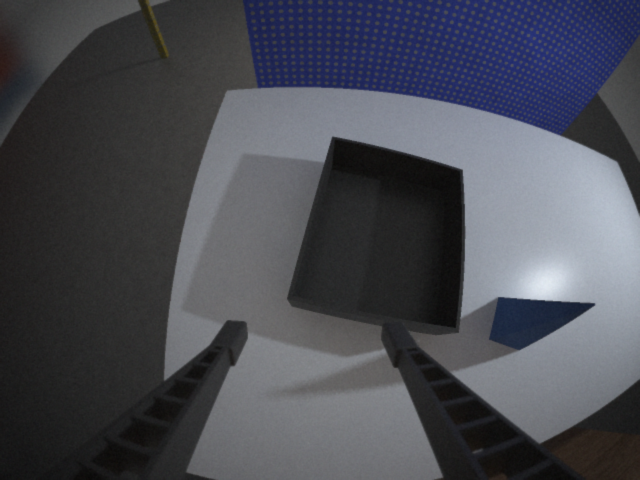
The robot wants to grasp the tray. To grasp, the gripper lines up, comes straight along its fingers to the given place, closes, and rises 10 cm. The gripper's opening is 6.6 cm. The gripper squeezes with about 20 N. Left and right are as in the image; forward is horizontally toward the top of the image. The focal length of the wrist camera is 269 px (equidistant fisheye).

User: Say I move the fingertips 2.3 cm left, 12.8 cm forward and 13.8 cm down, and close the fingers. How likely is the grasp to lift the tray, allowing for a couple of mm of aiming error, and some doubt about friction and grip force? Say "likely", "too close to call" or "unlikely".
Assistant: likely

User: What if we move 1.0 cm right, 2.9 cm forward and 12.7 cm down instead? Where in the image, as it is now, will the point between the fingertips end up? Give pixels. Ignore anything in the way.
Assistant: (325, 306)

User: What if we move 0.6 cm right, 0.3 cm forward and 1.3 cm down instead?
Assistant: (326, 328)
